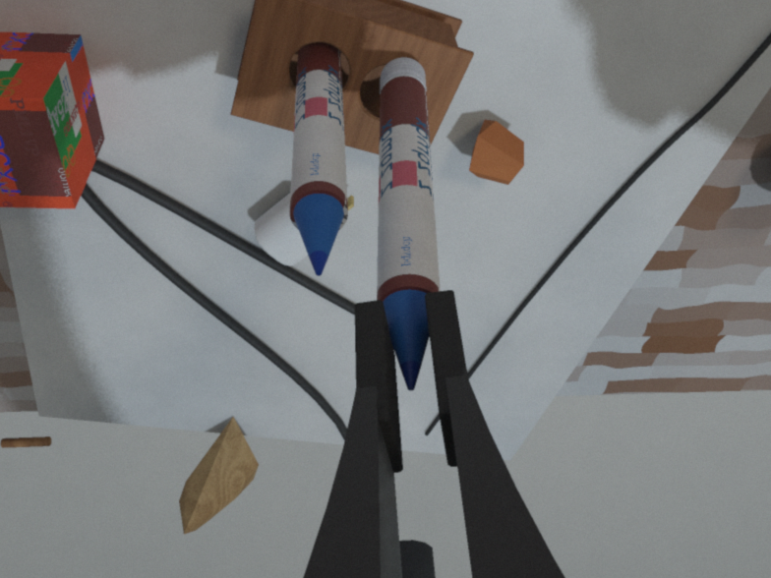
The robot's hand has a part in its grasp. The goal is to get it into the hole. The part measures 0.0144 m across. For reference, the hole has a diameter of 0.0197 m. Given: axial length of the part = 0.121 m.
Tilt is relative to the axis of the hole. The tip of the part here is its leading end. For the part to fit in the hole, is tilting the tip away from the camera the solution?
Yes

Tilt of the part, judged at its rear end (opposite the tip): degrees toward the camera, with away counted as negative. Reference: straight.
-2°

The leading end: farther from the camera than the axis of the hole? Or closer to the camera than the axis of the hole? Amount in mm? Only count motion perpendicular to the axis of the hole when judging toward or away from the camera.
Closer, 6.0 mm

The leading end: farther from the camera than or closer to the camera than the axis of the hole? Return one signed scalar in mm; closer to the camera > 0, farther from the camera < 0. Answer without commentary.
+6.0

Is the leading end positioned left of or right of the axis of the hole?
Right
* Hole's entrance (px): (389, 93)
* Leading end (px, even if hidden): (402, 76)
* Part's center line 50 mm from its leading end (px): (405, 172)
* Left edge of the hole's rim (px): (360, 99)
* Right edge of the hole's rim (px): (418, 87)
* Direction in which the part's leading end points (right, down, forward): [0.05, -0.74, 0.67]
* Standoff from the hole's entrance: 2.4 mm
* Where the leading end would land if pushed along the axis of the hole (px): (402, 73)
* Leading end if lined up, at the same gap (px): (389, 97)
